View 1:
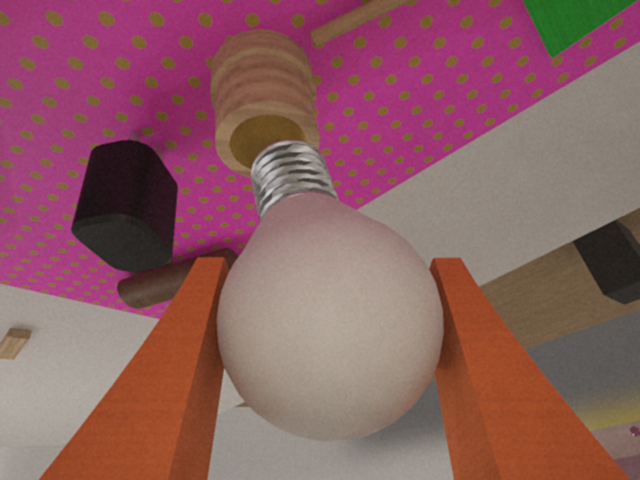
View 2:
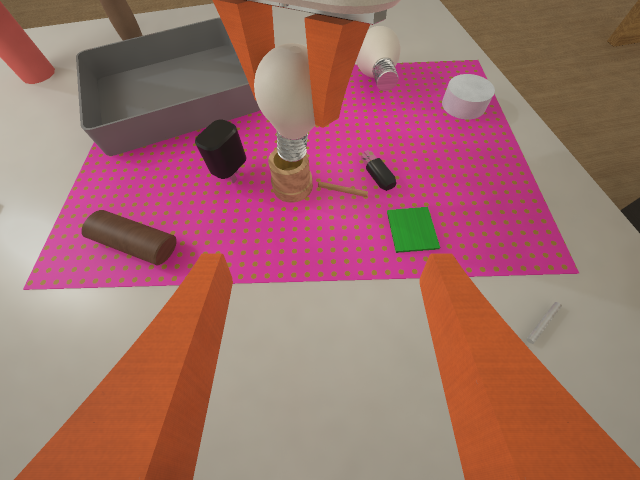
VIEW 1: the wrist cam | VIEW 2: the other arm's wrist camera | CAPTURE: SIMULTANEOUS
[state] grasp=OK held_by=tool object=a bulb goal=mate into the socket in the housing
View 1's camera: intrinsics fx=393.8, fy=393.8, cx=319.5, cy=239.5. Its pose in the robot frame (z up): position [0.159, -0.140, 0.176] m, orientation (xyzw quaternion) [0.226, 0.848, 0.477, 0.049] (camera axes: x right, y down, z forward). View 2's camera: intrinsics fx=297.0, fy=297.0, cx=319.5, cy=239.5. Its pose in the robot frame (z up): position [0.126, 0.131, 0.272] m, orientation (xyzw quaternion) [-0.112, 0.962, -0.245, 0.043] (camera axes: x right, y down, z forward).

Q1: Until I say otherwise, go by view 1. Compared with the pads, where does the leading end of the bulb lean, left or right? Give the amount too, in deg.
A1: 13° left
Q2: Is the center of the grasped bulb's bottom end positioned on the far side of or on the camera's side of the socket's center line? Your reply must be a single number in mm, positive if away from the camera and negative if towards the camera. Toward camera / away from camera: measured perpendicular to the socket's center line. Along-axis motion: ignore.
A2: -0.4
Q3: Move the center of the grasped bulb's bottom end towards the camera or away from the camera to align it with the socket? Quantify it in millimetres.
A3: 0.4 mm away
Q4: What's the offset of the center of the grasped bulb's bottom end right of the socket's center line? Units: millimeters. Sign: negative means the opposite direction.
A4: 5.7
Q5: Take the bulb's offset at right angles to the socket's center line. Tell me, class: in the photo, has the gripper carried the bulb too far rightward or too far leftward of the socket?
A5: It has carried it too far rightward.
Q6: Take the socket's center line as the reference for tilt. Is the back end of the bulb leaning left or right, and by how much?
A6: Right, 6°
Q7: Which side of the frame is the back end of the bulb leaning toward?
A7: Right
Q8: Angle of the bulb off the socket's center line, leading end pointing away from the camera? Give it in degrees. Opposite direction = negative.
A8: 6
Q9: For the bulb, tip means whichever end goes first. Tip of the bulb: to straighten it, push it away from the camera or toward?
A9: Toward
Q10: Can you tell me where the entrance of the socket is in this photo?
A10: x=268, y=145
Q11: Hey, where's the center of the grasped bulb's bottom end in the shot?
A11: x=287, y=168
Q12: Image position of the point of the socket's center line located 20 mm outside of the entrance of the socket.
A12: x=272, y=187
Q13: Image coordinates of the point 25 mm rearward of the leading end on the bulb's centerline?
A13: x=302, y=222
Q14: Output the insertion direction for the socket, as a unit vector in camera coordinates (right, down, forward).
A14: [-0.13, -0.83, 0.54]
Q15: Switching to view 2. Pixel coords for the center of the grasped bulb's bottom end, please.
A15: x=291, y=151
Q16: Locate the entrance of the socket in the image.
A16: x=288, y=159
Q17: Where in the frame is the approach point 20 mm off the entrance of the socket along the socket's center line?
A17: x=285, y=142
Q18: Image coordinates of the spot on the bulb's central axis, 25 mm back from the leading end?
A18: x=292, y=128
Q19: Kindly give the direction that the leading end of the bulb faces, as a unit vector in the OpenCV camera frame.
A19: [-0.11, 0.49, 0.87]
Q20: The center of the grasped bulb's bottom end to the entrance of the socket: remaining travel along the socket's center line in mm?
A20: 12.4 mm
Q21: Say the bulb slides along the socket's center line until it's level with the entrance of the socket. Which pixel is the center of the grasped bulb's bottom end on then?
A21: x=293, y=161
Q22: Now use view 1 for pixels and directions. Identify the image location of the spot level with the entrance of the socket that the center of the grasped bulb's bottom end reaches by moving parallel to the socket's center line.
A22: x=284, y=143
